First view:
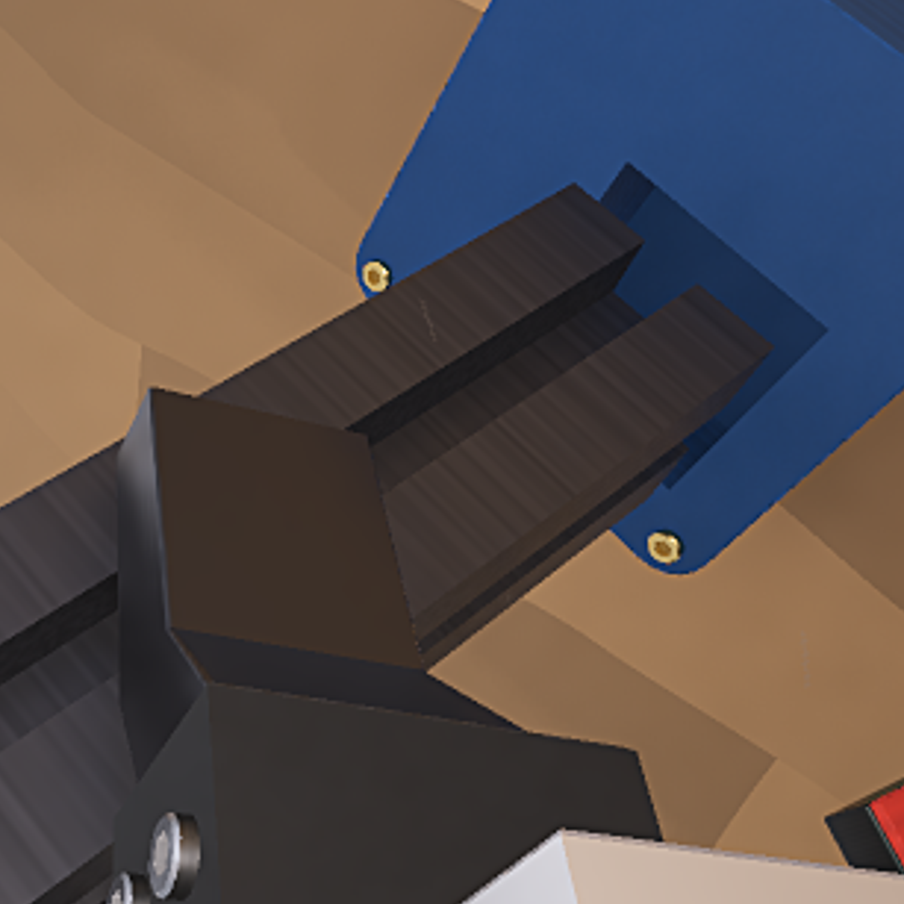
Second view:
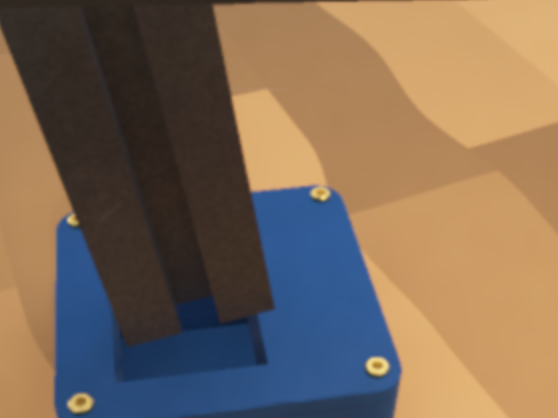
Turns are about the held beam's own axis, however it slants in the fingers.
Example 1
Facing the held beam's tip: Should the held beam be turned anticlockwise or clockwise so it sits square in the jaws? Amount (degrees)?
Anticlockwise, 2°

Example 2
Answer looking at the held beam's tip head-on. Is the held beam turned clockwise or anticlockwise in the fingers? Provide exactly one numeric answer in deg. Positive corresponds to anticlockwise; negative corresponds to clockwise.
-2

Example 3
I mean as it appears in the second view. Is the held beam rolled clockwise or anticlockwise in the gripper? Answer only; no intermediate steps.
Anticlockwise
